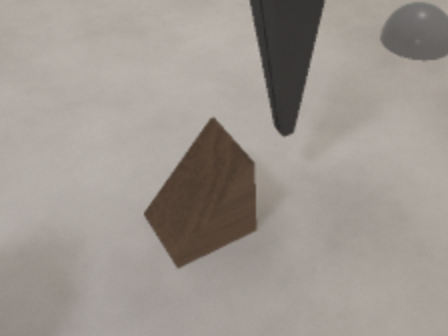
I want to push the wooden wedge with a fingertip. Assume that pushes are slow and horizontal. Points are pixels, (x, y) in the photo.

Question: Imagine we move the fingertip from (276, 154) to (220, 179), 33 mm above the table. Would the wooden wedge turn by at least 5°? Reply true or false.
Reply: true
